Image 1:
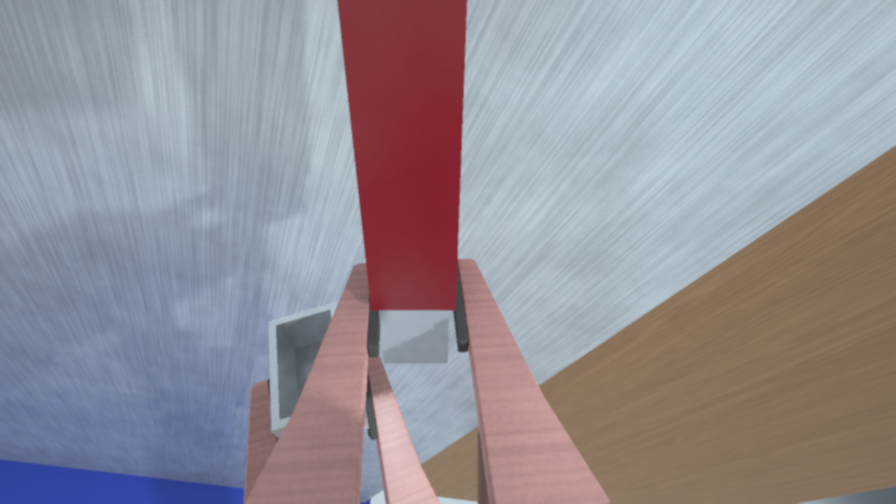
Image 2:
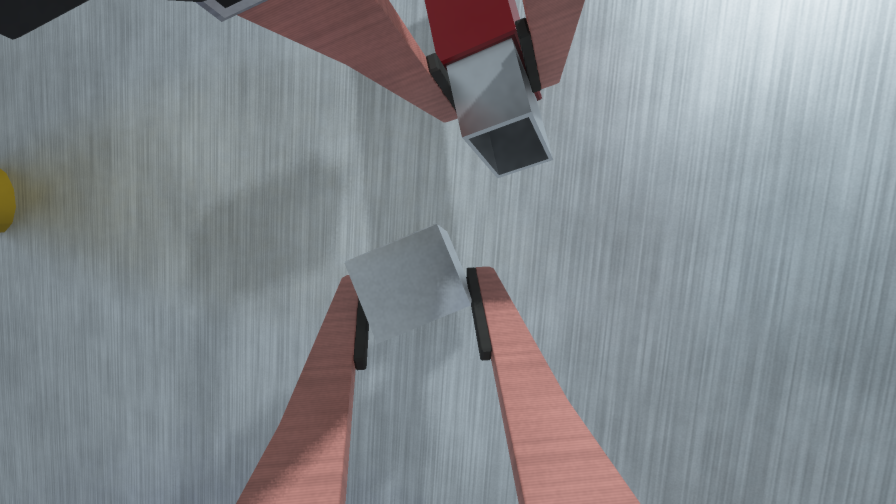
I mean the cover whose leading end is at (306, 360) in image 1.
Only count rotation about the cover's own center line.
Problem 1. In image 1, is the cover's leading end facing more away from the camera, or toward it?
toward
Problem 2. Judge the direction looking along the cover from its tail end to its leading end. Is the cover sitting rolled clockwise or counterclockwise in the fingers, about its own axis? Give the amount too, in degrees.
8° counterclockwise
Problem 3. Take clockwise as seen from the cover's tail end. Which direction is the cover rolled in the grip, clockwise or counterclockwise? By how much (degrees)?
8° counterclockwise
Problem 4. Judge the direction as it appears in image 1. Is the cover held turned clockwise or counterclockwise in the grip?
clockwise
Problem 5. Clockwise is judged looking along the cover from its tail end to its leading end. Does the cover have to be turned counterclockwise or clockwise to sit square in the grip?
clockwise
